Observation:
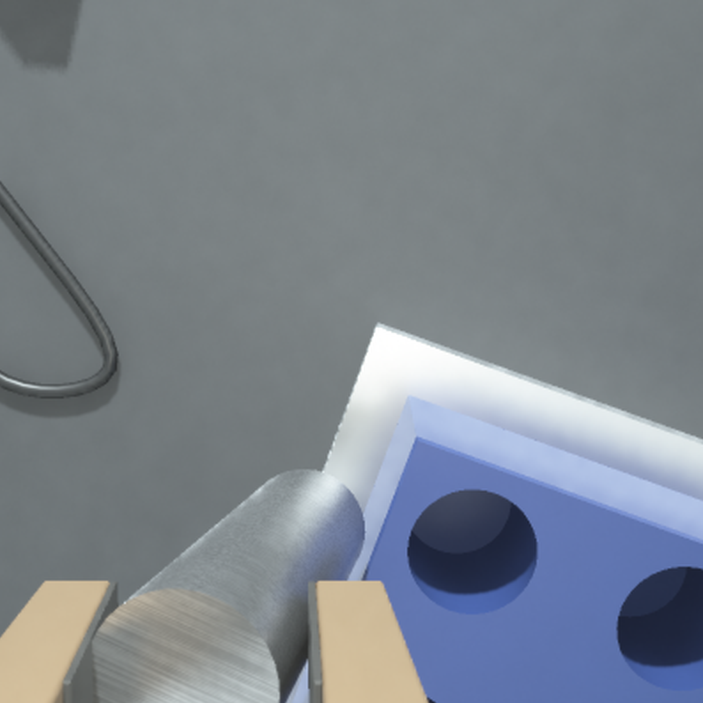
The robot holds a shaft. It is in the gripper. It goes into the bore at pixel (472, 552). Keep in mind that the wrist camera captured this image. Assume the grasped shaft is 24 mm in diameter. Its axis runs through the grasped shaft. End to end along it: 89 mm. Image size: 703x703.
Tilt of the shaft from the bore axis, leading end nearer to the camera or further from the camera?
further

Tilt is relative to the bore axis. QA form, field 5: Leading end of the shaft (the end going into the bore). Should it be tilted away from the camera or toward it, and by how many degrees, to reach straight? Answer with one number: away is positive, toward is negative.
-2°

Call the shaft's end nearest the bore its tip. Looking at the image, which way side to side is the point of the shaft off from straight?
Right

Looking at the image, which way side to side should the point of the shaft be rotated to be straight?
Left

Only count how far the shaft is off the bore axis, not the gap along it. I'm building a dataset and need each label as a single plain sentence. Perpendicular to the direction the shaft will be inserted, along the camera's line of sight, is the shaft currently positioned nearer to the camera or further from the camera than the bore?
It is positioned nearer to the camera.

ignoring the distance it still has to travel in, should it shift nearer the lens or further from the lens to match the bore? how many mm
further from the lens, 6 mm

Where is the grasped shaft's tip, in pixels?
[305, 528]

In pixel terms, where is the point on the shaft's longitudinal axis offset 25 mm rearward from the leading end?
[281, 558]

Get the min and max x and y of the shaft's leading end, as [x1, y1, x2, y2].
[246, 469, 365, 587]

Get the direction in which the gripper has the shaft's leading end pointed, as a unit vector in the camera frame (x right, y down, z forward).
[0.18, -0.11, 0.98]

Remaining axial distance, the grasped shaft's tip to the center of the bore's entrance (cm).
0.1 cm

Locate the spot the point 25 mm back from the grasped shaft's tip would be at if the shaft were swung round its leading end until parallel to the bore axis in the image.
[295, 564]

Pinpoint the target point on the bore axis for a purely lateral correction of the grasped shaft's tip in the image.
[472, 554]

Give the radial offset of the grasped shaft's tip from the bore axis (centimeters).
3.3
